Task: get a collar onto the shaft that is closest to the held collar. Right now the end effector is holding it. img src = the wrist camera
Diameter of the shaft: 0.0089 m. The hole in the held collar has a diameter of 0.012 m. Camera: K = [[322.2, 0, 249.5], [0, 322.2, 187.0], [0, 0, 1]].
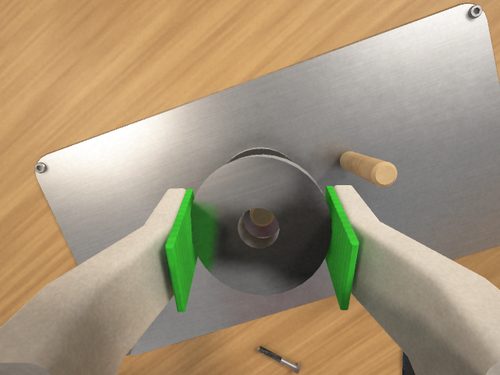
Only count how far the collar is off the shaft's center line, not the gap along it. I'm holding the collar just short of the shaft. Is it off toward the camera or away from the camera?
It's off toward the camera.
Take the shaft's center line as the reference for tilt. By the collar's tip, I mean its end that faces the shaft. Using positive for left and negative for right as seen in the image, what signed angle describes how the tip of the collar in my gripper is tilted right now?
-7.4°
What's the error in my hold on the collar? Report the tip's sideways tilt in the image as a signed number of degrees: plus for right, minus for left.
7.4°
